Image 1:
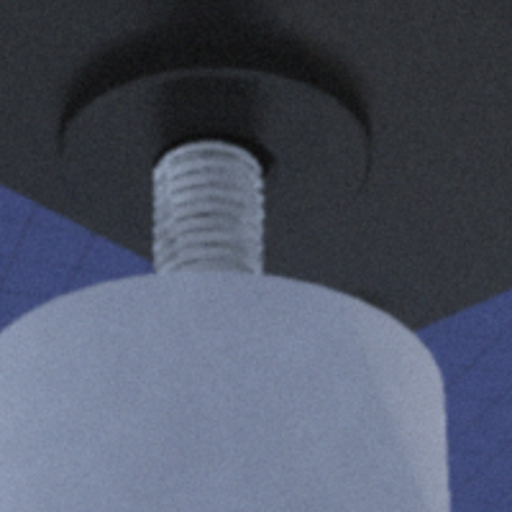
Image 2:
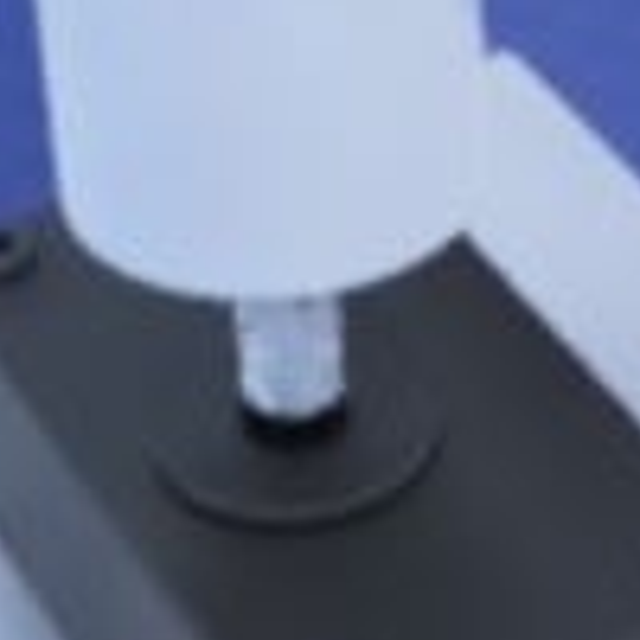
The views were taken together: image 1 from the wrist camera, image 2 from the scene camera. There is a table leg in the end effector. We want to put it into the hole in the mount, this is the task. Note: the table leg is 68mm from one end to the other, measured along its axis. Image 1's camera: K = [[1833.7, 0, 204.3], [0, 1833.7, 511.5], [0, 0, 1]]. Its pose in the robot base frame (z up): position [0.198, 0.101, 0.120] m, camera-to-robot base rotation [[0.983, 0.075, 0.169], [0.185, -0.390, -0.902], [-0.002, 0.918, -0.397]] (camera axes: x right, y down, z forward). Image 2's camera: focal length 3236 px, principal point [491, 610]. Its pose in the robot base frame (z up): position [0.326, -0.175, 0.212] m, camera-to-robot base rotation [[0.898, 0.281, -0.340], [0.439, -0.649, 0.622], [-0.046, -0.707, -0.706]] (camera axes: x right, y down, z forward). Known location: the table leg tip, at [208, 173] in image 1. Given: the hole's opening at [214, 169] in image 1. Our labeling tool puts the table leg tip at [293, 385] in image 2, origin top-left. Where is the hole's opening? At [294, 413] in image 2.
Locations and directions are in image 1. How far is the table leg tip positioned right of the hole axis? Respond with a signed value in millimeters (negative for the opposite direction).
-0.4
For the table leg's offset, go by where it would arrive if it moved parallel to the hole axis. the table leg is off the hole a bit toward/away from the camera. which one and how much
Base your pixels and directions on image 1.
toward, 1.6 mm
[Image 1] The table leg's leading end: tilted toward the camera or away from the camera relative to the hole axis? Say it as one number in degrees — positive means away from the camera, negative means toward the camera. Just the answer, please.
4
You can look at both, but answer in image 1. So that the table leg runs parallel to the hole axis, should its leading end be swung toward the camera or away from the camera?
Toward
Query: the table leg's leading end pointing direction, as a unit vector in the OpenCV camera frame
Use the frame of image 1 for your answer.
[0.01, -0.89, 0.46]
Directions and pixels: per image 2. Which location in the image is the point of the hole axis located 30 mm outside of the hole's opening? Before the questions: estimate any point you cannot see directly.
[257, 103]
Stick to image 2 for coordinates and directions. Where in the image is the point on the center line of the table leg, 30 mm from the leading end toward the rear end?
[265, 57]
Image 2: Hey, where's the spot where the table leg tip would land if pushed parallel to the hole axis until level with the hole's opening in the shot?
[295, 399]
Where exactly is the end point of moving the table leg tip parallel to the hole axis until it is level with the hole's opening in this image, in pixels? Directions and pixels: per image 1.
[208, 156]
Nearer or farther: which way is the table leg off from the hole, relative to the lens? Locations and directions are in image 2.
Farther
